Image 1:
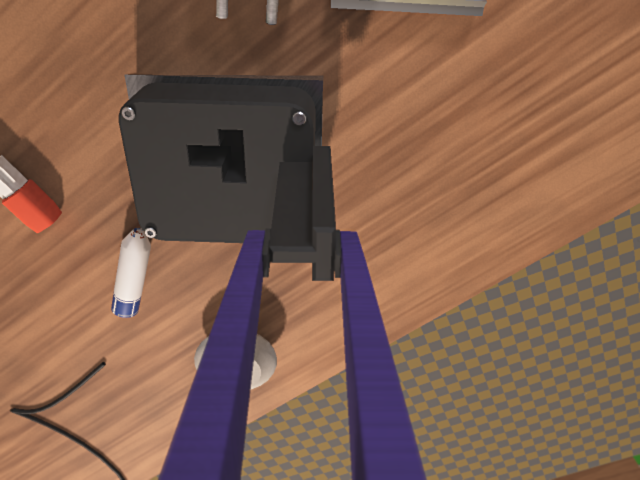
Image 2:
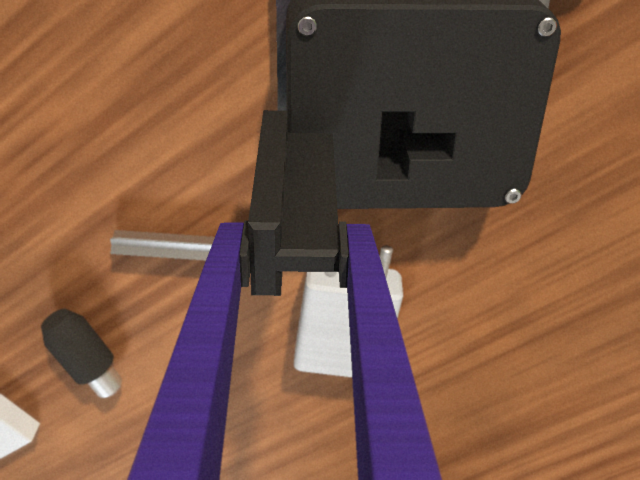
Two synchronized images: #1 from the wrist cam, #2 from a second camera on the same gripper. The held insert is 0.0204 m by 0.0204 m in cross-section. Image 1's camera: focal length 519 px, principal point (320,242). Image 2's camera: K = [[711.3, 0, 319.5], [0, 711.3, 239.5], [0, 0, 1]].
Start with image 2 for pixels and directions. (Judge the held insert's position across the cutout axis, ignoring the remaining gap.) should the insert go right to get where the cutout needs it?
yes

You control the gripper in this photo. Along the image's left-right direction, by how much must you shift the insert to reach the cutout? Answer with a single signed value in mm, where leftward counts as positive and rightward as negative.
-35 mm

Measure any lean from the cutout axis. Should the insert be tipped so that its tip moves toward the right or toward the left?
Its tip should move toward the left.

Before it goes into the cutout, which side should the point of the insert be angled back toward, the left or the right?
It should be angled back toward the left.

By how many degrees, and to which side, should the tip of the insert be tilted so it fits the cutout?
2° to the left

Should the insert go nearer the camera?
No

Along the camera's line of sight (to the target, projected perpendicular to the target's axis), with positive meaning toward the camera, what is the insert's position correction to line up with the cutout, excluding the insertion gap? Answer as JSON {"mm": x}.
{"mm": -12}
